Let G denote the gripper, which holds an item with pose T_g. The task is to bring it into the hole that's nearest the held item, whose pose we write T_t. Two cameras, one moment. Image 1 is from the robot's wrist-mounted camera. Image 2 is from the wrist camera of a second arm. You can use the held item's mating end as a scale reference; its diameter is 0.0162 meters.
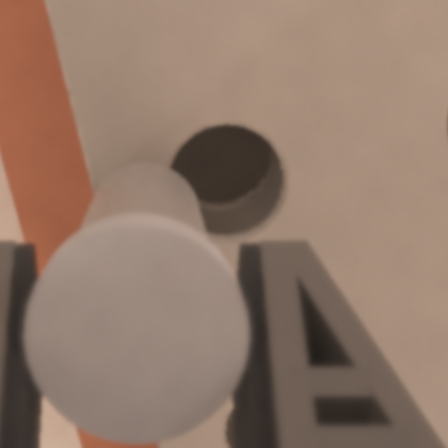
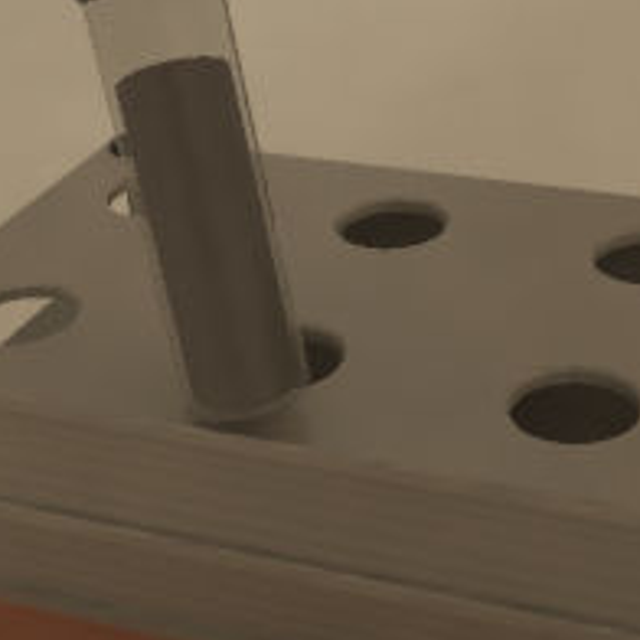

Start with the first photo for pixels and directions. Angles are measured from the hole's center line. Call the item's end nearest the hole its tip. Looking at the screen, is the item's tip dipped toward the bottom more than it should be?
Yes
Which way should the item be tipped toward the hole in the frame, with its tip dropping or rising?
rising
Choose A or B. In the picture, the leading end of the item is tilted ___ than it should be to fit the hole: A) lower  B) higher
A
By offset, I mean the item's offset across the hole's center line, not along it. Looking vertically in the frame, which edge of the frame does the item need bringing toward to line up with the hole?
The top edge
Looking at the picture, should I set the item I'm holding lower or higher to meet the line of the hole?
higher
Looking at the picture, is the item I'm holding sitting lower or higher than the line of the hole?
lower
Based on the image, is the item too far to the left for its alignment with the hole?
Yes
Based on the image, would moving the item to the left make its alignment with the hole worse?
Yes
